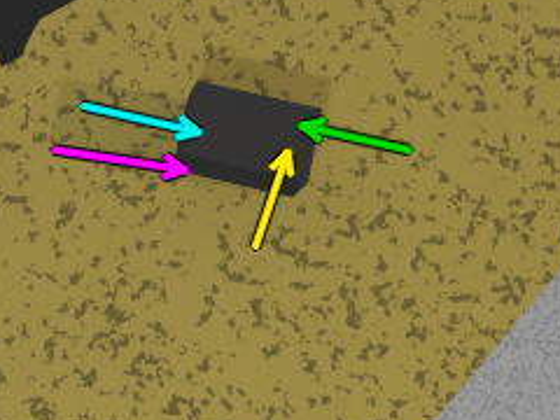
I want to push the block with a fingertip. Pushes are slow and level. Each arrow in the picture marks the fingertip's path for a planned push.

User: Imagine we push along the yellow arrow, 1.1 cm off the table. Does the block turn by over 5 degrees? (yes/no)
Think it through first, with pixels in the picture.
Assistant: The push goes from (255, 246) to (287, 152).
In the picture, it goes mostly up.
The center of mass is at (245, 139).
The push's line passes right of the center of mass.
Pushing up, right of the center of mass, turns it counterclockwise.
Answer: yes
